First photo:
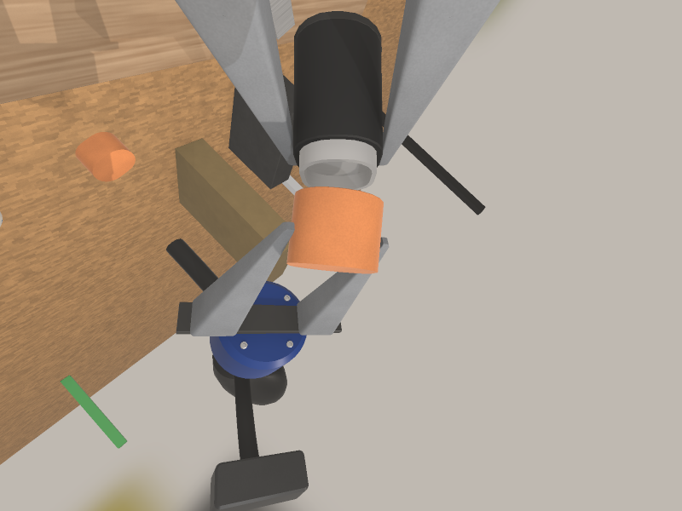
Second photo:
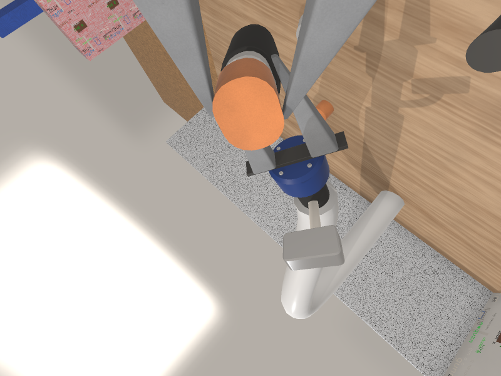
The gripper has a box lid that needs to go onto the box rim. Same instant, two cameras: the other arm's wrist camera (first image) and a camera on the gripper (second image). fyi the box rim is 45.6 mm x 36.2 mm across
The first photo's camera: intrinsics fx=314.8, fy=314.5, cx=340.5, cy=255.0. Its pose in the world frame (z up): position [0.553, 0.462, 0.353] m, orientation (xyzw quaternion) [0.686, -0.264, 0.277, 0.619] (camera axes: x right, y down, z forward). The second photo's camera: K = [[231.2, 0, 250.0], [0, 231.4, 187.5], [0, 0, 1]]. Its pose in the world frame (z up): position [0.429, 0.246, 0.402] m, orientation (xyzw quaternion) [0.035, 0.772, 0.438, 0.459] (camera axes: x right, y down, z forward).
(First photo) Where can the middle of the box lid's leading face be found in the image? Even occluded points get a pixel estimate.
(338, 203)
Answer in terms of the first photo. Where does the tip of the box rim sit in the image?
(338, 177)
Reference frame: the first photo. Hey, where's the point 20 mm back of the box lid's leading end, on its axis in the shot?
(334, 244)
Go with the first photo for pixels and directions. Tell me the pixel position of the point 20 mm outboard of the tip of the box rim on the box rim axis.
(338, 218)
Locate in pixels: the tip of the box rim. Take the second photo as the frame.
(250, 87)
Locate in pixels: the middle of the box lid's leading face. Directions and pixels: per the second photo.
(248, 95)
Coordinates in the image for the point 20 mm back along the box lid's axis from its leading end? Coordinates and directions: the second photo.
(249, 109)
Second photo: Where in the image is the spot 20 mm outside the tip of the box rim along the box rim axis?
(248, 100)
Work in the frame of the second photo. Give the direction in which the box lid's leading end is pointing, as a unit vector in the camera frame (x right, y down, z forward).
[-0.01, -0.72, 0.69]
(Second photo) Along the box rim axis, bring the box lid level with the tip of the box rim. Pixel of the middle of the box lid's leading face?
(250, 87)
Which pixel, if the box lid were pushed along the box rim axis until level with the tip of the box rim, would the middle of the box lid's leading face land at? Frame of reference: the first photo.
(338, 177)
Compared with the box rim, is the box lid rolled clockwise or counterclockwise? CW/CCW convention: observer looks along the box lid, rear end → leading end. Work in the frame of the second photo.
clockwise
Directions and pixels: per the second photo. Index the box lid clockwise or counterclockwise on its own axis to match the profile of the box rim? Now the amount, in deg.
5° counterclockwise
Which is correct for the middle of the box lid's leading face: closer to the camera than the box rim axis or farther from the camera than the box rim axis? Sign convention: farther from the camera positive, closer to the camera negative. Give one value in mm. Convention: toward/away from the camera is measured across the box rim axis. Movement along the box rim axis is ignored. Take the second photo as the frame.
0
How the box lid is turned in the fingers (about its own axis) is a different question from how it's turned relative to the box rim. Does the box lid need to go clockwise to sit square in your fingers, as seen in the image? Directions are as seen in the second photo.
Yes
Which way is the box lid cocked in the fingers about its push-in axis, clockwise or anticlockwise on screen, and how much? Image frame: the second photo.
anticlockwise, 23°
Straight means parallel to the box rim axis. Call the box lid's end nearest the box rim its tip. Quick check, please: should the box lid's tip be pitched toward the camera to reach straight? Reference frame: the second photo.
Yes
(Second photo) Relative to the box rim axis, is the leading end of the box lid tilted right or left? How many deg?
5° left
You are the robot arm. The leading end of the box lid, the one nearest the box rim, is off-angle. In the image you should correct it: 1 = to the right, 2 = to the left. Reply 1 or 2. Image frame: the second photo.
1
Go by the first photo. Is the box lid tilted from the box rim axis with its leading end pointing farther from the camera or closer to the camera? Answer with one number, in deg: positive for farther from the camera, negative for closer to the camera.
0
